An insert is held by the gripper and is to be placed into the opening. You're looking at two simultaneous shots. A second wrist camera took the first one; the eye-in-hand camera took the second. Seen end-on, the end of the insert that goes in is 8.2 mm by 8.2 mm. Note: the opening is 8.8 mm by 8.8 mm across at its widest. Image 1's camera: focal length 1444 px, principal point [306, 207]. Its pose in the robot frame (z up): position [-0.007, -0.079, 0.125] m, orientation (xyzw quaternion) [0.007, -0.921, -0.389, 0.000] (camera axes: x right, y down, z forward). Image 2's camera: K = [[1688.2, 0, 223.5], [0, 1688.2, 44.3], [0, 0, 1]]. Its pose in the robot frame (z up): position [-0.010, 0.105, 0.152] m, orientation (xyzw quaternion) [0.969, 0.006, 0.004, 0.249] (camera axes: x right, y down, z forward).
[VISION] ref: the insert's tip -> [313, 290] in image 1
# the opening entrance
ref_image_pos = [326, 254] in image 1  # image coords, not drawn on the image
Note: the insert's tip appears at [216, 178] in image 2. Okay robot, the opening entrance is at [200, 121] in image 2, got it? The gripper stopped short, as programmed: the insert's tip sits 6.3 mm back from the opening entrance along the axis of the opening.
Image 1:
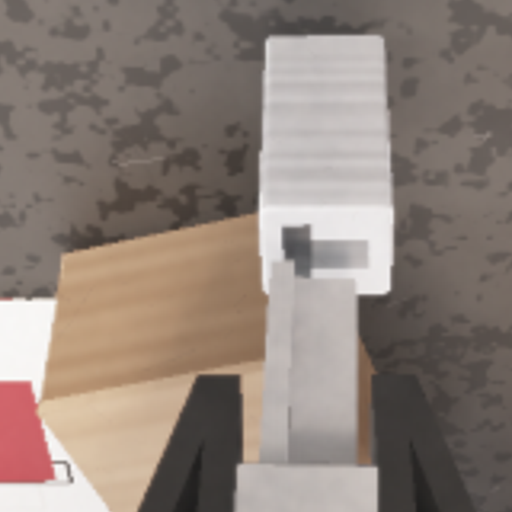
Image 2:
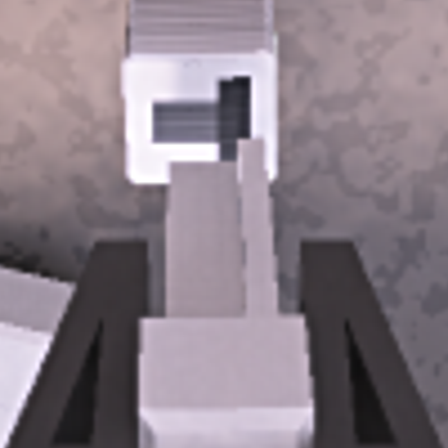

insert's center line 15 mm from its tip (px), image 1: [310, 413]
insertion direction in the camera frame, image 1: [0.01, -0.72, 0.70]
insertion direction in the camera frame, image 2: [-0.01, -0.48, 0.88]
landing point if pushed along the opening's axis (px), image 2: [216, 138]
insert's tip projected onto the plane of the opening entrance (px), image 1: [313, 242]
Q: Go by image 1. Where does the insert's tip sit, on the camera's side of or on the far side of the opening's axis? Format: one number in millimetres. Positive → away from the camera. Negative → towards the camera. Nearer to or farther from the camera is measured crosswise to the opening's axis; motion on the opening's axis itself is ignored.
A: -1.8
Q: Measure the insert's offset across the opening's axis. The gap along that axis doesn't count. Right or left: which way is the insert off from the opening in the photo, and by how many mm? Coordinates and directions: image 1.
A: Left, 1.3 mm
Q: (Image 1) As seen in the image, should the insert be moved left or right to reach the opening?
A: Right
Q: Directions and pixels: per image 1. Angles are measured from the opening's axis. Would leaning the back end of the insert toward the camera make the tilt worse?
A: Yes
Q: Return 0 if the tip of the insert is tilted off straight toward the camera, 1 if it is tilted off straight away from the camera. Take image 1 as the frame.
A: 1
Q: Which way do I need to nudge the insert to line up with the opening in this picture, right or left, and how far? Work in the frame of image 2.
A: Left, 1.3 mm
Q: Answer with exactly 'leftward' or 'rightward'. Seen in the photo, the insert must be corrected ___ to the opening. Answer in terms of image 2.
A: leftward
